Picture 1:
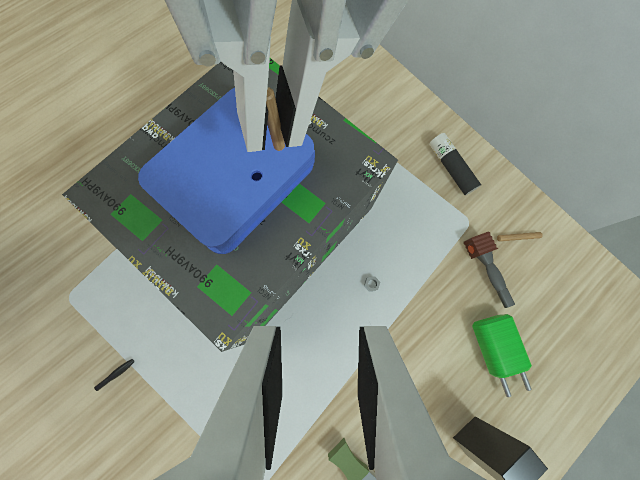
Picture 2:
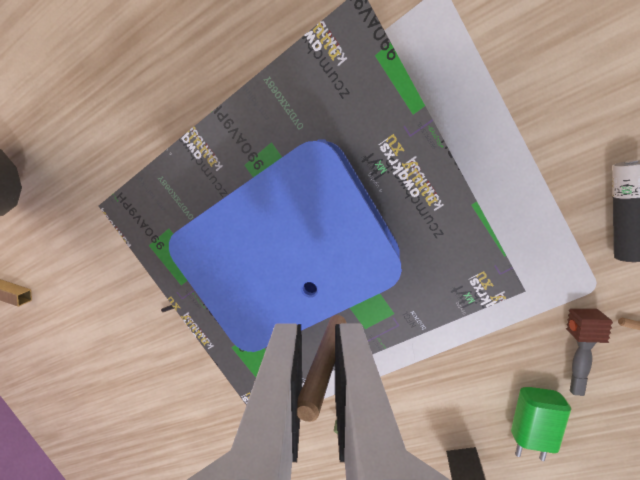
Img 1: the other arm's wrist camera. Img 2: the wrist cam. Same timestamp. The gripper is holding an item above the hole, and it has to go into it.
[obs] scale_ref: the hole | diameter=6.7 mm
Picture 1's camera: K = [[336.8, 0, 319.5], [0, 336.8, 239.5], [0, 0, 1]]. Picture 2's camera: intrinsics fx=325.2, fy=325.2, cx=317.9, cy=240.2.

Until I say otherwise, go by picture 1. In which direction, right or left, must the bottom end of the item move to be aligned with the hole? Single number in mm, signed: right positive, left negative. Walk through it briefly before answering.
Tip at [279, 146], hole at [256, 175]
Gap along the axis ≈ 25.8 mm
Pushed straight in, it lands at [282, 167]
Its miss has a component of 27.4 px right
Scale that way ≈ 1.64 px/mm
Offset = 27.4 / 1.64 = 16.7 mm
Answer: -16.7

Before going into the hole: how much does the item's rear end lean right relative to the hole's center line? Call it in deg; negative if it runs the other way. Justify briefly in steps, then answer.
Tip at [279, 146]
30 mm back along its center line: [271, 112]
If it were straight, that would be at [274, 112]
The difference has a component of 2.7 px left
At about 2.2 px/mm, that's 2.7 / 2.2 = 1.2 mm
Its rear end leans asin(1.2 / 30) = 2° that way, so its tip points right
Answer: -2
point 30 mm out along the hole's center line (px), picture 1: [247, 150]
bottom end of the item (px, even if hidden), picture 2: [338, 321]
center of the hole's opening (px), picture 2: [309, 289]
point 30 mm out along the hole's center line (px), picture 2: [291, 324]
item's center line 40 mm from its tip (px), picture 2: [309, 401]
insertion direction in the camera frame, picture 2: [0.20, -0.29, 0.94]
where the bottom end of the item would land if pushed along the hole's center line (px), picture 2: [346, 291]

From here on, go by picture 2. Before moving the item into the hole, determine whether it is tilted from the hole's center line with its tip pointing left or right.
right

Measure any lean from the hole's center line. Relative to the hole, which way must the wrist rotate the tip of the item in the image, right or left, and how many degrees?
Left, 2 degrees
